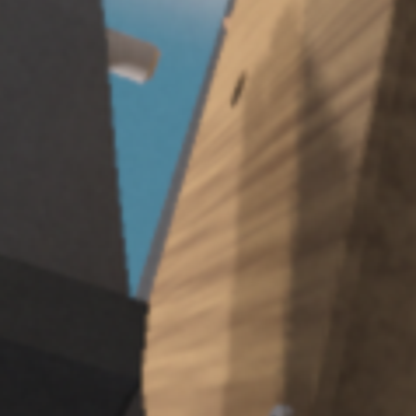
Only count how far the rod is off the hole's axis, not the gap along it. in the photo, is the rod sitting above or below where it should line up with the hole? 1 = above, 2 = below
2
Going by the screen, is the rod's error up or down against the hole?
The error is down on the screen.
